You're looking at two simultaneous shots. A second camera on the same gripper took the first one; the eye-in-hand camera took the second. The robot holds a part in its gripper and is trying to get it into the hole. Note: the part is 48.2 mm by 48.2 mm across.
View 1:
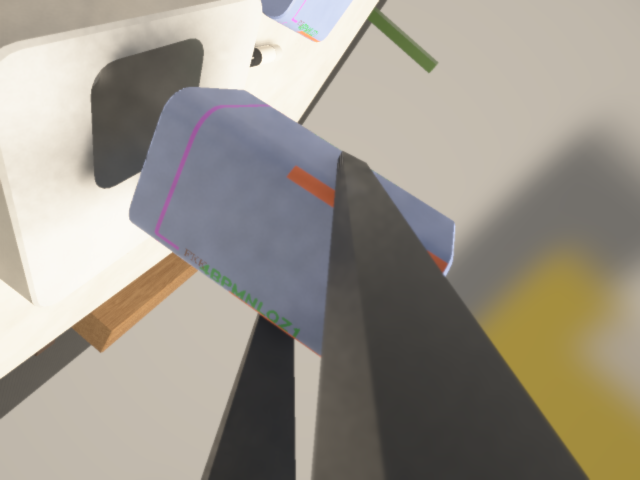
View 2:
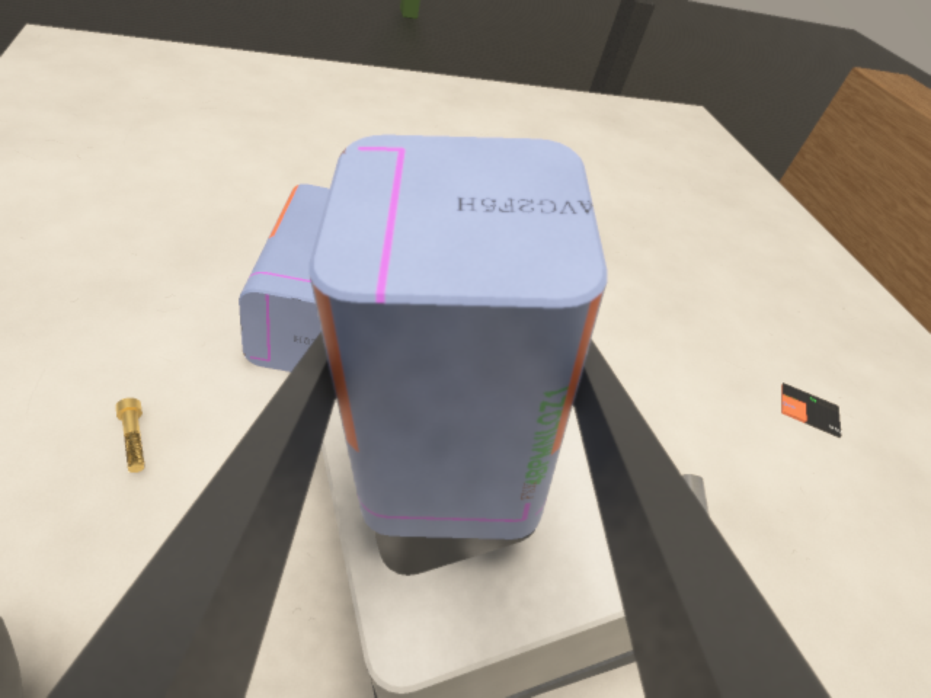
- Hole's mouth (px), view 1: (151, 115)
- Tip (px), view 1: (191, 152)
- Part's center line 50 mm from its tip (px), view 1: (313, 234)
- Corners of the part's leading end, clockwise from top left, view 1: (169, 87), (250, 91), (206, 195), (122, 225)
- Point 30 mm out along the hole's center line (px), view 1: (220, 160)
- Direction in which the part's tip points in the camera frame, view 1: [-0.83, -0.55, 0.13]
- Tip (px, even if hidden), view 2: (453, 456)
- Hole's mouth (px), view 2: (444, 484)
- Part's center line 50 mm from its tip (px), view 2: (456, 340)
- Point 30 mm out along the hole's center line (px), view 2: (445, 431)
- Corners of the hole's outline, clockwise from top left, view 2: (351, 439), (491, 403), (548, 533), (386, 584)
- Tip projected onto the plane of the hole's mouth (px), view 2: (452, 491)
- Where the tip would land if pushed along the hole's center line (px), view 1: (144, 121)
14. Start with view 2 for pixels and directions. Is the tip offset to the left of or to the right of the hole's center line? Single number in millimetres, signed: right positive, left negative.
2.3
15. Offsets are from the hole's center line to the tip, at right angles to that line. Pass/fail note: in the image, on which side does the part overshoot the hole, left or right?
Right
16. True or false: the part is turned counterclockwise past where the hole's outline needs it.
False
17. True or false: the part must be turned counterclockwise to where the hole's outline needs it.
True
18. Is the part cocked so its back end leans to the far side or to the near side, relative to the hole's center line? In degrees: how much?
0.0°
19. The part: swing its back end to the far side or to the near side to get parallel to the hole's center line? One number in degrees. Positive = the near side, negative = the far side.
0.0
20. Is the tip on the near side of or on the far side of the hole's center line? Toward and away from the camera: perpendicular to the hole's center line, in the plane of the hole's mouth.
Near side
